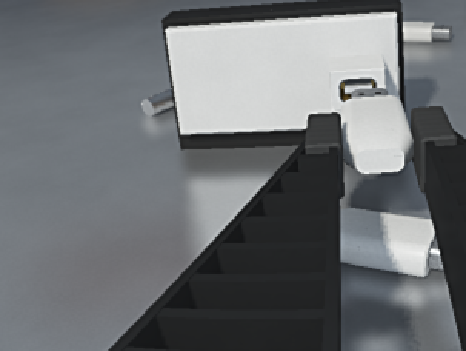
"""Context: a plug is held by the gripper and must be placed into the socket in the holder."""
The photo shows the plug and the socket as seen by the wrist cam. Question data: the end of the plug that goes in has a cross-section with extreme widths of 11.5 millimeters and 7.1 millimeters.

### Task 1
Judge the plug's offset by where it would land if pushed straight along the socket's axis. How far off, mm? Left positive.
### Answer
-3 mm

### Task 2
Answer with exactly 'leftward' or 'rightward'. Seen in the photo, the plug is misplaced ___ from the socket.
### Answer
rightward

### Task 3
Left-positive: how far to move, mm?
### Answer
3 mm

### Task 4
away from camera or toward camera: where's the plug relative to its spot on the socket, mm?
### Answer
toward camera, 2 mm

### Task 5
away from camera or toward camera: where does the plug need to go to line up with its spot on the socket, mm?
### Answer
away from camera, 2 mm
